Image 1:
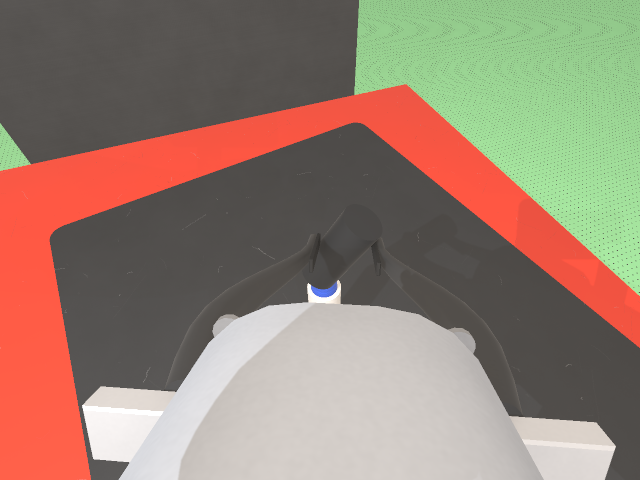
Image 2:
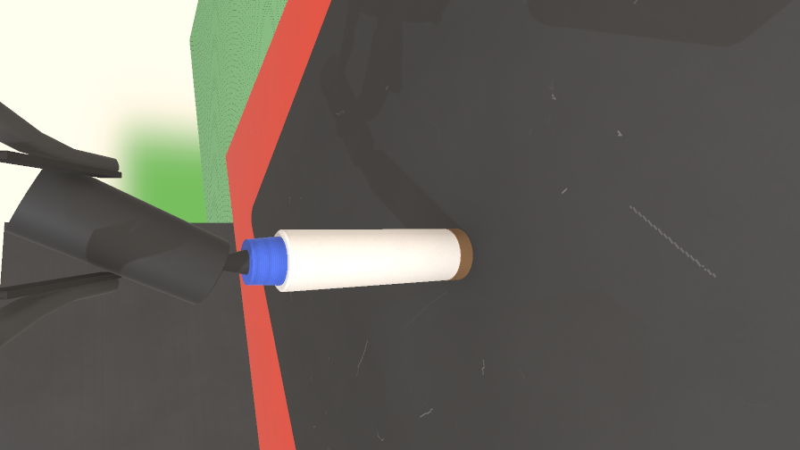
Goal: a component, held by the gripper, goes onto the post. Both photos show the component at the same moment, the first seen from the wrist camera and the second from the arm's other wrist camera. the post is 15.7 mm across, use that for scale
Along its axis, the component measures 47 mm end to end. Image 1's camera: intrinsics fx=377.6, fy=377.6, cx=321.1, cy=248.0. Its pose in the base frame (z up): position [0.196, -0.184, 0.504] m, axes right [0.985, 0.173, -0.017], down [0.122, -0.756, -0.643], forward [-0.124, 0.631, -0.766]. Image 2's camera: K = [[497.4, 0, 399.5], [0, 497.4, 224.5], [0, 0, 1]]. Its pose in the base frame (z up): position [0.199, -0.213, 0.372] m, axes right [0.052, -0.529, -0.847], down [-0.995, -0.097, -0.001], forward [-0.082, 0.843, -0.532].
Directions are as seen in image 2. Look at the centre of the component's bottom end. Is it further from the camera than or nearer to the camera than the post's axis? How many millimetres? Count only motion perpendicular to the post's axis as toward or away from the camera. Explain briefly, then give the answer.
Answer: Image 2: leading end at (211, 272), post at (222, 263)
Image 1: leading end at (318, 272), post at (323, 268)
Let g be the gap along the axis, d the offset away from image 2's camera, and s the offset downward in image 2
s ≈ 2.6 mm
In image 2 it looks 3.0 mm out along the axis: 0.98 g + 0.22 d = 3.0
In image 1 it looks -2.4 mm out along the axis: 0.6 g + 0.8 d + 0.01 s = -2.4
Solving: g = 4.5 mm, d = -6.4 mm
Final answer: 6.4 mm nearer

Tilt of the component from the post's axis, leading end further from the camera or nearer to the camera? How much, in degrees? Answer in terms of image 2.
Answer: 4 deg further

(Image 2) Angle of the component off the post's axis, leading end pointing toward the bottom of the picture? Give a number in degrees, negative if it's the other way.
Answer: 26

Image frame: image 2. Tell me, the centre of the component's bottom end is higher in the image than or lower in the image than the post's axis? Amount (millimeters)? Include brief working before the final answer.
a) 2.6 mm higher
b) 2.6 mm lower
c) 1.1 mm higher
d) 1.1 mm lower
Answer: Leading end at (211, 272), post at (222, 263)
Gap along the axis ≈ 4.5 mm
Pushed straight on, it lands at (227, 271)
Its miss has a component of 8.8 px toward the bottom of the picture
Scale that way ≈ 3.4 px/mm
Offset = 8.8 / 3.4 = 2.6 mm
Final answer: b

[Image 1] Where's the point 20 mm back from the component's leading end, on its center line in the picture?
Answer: (335, 253)

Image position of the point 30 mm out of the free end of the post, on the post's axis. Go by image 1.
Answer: (322, 231)

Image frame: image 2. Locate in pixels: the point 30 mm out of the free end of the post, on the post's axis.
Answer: (106, 267)

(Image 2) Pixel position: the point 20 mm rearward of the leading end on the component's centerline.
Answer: (141, 242)

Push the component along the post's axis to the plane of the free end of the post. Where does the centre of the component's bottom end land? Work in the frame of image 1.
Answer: (319, 277)

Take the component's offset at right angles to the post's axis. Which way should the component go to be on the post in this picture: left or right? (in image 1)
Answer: right

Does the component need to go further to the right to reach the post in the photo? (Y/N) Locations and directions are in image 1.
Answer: Y

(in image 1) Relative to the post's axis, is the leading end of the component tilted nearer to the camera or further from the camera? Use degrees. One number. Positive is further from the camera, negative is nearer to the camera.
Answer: 5

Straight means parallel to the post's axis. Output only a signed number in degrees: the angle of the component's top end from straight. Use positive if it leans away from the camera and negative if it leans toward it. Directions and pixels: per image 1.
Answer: -5
